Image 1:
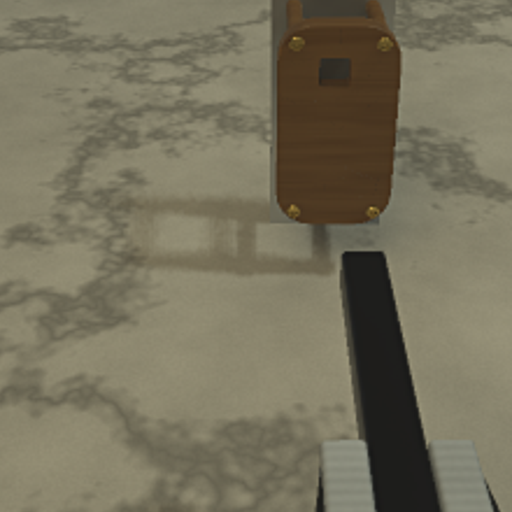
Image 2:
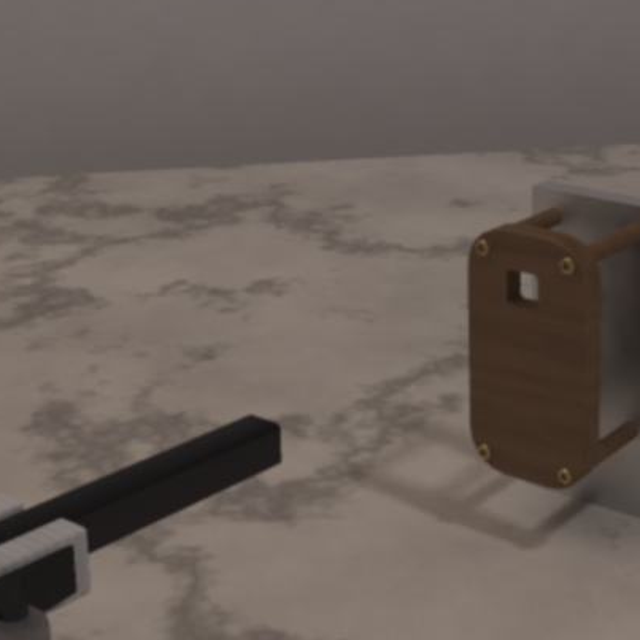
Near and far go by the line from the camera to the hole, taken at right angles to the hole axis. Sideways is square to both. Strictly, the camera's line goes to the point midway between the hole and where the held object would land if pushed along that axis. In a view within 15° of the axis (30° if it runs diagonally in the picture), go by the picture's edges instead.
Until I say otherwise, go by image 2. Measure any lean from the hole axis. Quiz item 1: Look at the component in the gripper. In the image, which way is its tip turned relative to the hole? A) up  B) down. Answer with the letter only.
B
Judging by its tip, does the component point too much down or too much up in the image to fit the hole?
down
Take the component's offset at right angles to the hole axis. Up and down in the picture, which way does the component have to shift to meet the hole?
Up
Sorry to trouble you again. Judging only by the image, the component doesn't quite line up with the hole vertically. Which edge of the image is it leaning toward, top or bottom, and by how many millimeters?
Bottom, 4 mm
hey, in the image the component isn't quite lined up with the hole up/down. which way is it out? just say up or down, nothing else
down
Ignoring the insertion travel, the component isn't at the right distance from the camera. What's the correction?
Bring it closer to the camera.
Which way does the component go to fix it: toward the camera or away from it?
Toward the camera, 3 mm.
